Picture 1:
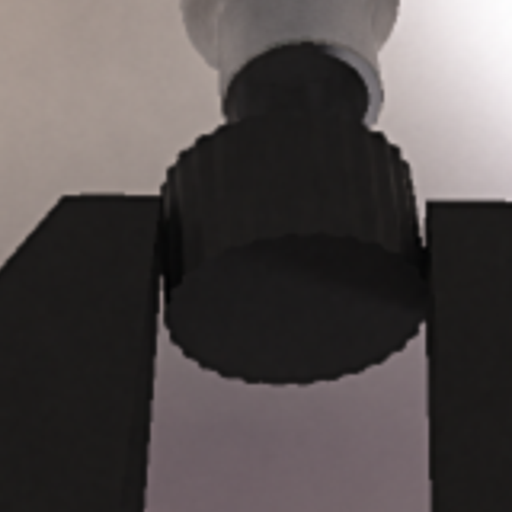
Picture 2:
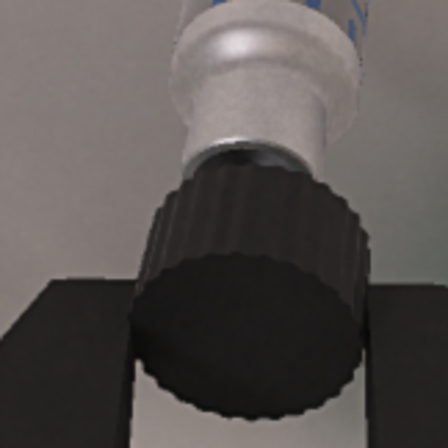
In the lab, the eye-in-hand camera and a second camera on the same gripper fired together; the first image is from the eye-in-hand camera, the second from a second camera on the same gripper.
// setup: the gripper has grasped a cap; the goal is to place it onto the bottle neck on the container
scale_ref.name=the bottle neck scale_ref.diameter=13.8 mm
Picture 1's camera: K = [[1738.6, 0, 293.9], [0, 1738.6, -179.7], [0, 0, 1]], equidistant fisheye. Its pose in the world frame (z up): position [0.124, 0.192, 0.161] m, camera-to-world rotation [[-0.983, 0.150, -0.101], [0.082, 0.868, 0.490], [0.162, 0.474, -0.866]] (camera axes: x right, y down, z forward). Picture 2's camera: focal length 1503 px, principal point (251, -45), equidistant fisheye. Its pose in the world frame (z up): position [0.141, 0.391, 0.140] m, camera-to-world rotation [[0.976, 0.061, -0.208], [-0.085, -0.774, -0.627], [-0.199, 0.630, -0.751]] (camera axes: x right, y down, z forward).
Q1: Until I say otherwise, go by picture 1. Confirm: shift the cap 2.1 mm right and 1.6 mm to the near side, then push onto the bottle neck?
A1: No. Swing the cap's rear end 8 deg to the near side, pivoting on its leading end. Then make that move, and push it straight on.
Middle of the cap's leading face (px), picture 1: (286, 194)
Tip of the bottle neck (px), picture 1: (302, 104)
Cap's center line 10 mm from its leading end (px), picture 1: (296, 293)
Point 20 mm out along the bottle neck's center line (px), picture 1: (322, 272)
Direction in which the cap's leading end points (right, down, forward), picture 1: [-0.07, -0.62, 0.78]
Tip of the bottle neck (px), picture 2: (249, 189)
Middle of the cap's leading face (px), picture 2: (259, 250)
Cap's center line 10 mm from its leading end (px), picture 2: (247, 325)
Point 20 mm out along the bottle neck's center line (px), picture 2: (224, 354)
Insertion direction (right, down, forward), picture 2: [0.11, -0.61, 0.78]
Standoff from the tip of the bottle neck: 9.1 mm
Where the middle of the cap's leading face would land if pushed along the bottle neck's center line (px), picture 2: (269, 178)
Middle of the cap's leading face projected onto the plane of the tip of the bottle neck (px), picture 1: (279, 121)
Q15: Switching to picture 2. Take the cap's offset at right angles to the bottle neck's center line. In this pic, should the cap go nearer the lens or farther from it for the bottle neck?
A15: Farther
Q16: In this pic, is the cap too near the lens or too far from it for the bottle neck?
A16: Too near
